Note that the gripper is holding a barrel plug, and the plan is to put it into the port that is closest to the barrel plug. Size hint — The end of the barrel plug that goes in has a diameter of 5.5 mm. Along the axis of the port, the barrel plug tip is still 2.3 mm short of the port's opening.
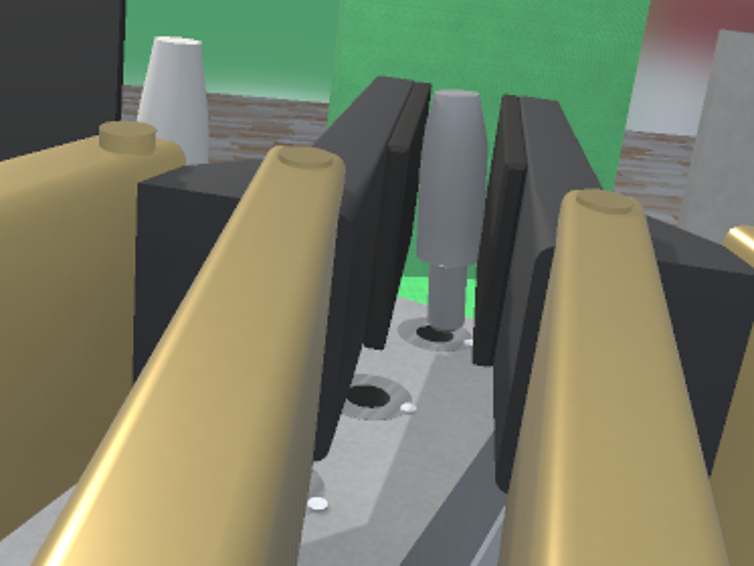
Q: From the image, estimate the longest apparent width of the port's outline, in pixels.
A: 38

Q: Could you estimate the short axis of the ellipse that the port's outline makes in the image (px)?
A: 16

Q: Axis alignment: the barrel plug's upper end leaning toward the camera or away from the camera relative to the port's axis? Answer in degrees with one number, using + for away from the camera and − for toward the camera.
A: 0

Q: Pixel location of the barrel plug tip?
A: (445, 326)

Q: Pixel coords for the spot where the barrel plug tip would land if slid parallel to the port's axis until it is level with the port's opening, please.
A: (443, 341)

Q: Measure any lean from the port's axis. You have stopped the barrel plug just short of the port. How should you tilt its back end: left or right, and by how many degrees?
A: Right, 5°

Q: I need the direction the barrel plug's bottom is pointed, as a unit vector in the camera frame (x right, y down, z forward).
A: [-0.04, 0.97, 0.24]

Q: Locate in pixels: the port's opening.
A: (435, 334)

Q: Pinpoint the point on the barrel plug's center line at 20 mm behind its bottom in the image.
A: (451, 195)

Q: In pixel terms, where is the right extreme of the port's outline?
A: (454, 337)

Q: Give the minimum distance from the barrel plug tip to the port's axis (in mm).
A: 2.4
